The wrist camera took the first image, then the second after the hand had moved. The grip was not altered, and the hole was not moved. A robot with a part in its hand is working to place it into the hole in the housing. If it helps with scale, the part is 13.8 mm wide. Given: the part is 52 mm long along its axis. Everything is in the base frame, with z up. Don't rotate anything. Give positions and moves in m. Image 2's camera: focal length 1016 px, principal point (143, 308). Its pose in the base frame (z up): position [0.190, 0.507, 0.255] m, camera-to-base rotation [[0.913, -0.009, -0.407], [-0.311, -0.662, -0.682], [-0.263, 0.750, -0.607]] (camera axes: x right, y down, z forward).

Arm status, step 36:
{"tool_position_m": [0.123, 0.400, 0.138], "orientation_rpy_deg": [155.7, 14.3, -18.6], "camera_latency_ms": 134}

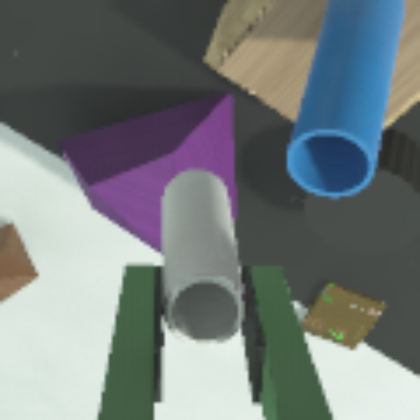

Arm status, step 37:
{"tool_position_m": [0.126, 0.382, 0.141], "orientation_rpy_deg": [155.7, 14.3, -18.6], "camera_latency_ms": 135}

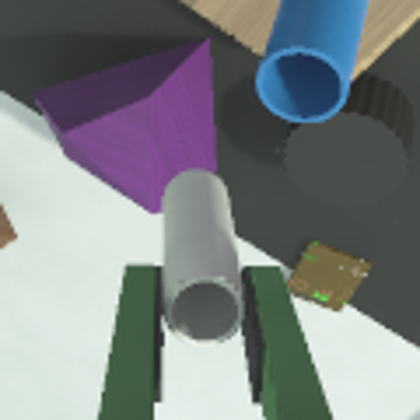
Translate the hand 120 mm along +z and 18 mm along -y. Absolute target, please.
[0.126, 0.364, 0.261]
